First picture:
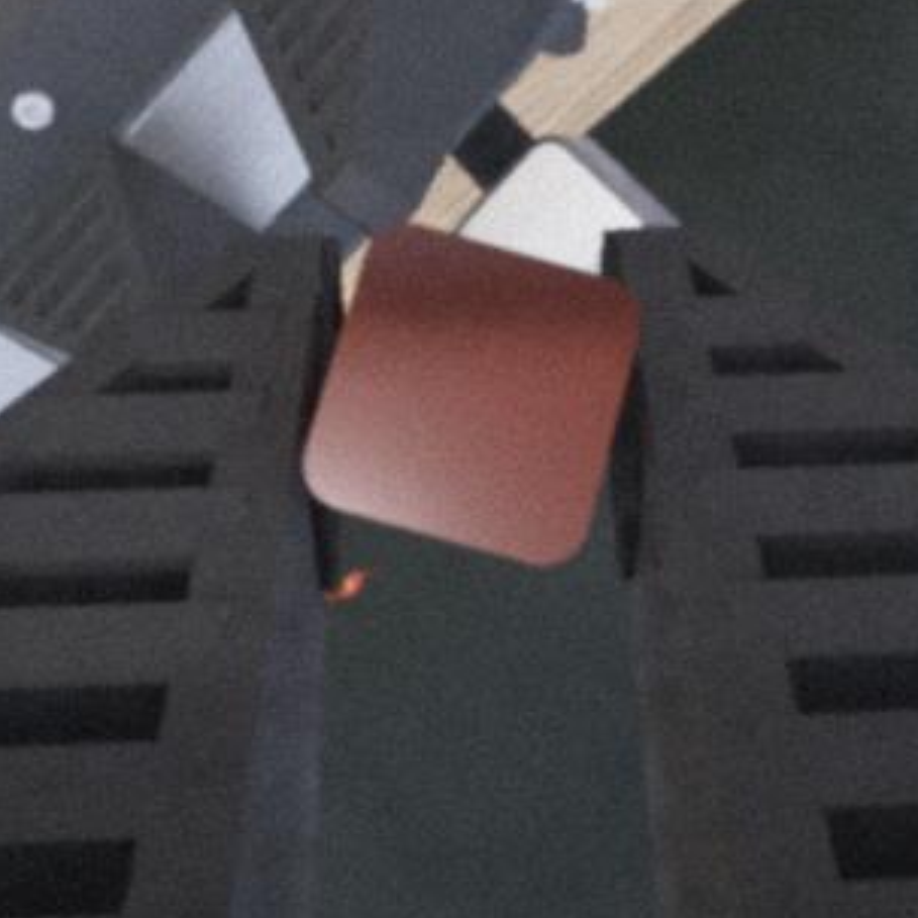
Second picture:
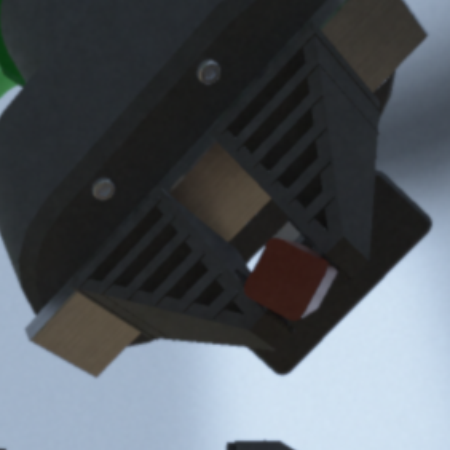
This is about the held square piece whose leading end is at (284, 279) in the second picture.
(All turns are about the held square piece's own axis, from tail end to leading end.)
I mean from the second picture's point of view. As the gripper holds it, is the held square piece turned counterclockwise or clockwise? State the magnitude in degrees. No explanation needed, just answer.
counterclockwise, 17°

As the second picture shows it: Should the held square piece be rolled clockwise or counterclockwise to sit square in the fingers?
clockwise

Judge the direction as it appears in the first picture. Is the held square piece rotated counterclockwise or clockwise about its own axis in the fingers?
clockwise
